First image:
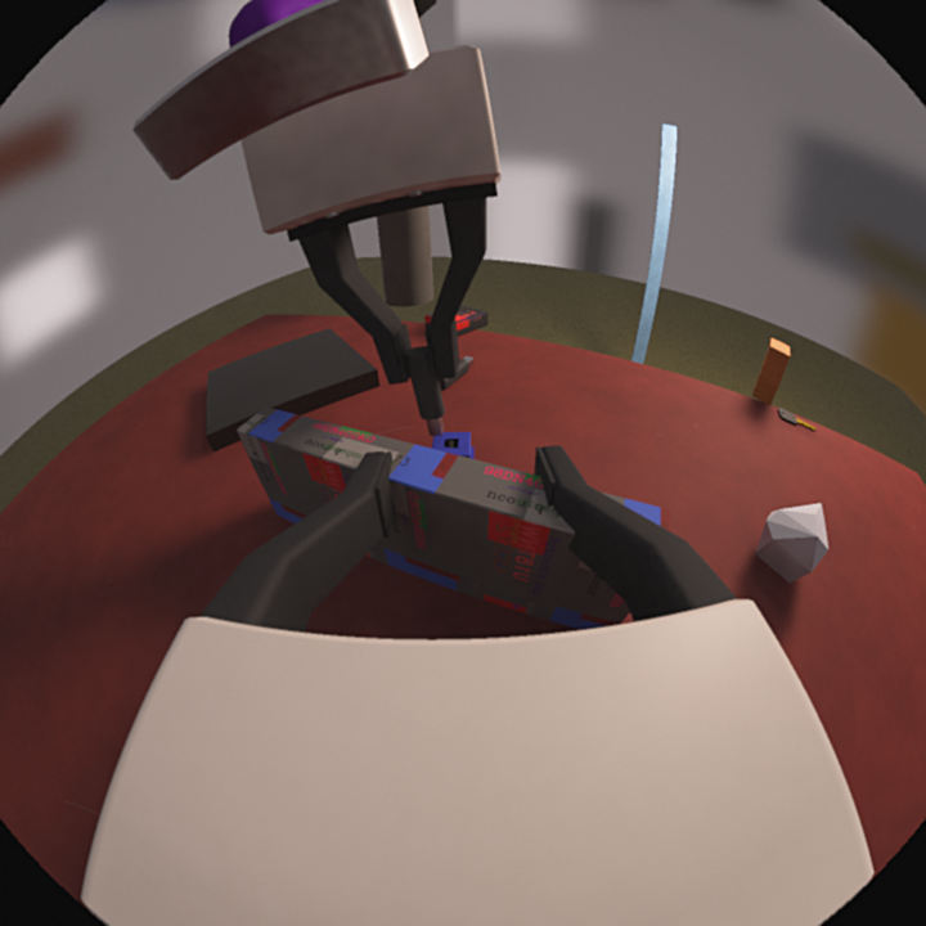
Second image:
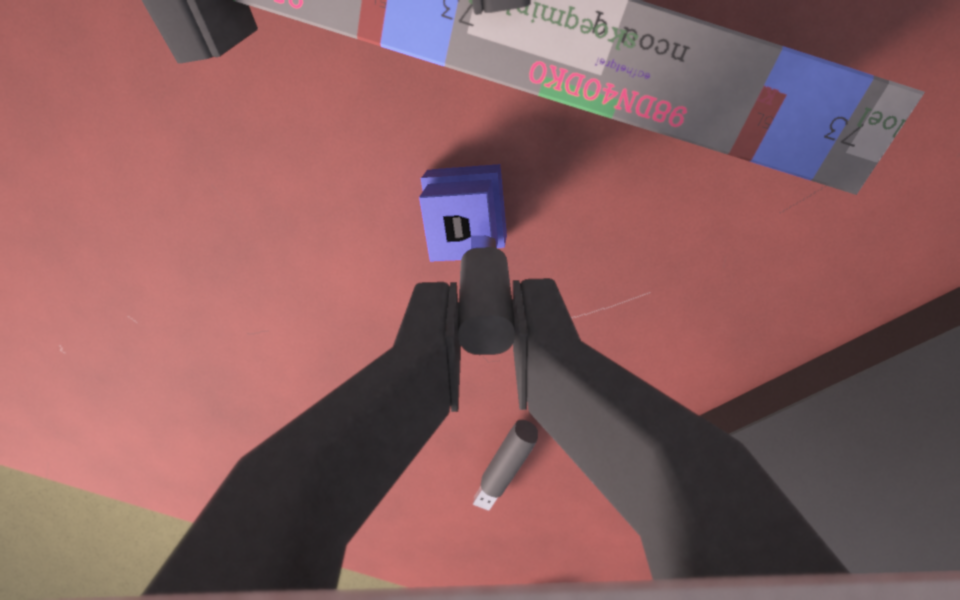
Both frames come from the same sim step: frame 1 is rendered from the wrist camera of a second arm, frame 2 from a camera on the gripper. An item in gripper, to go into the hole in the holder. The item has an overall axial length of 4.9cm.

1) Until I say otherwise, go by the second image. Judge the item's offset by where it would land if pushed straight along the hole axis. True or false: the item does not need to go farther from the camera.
True

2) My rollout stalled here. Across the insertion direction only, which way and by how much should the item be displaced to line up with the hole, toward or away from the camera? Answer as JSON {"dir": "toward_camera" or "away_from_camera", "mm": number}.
{"dir": "toward_camera", "mm": 1}

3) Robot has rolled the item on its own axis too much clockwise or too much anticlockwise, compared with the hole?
clockwise

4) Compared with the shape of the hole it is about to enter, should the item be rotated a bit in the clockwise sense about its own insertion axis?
No

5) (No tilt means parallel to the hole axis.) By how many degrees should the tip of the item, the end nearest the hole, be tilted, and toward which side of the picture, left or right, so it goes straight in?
7° to the right

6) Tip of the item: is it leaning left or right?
Left.

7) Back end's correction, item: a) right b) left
b

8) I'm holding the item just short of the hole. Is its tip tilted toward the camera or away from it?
Away from the camera.

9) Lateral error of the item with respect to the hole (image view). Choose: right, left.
Right

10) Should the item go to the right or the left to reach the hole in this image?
The left
